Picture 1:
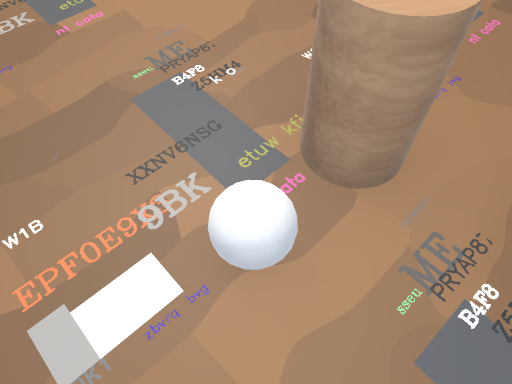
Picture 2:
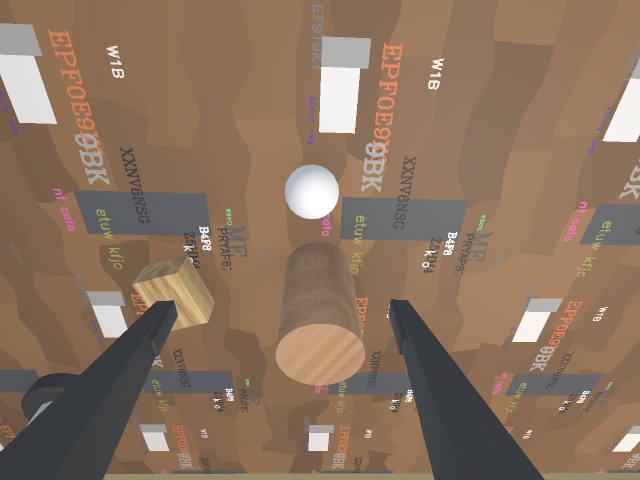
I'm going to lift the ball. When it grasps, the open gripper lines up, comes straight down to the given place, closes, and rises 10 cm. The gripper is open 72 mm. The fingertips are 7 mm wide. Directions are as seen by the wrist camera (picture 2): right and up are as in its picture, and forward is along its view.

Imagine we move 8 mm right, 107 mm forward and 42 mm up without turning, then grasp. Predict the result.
The fingers miss it, and close on air.

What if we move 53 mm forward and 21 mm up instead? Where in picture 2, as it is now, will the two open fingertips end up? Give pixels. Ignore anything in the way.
[221, 242] and [367, 242]

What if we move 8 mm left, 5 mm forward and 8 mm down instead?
[159, 328] and [363, 326]

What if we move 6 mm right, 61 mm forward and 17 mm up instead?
[238, 250] and [377, 250]

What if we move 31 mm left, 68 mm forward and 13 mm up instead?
[171, 258] and [305, 257]
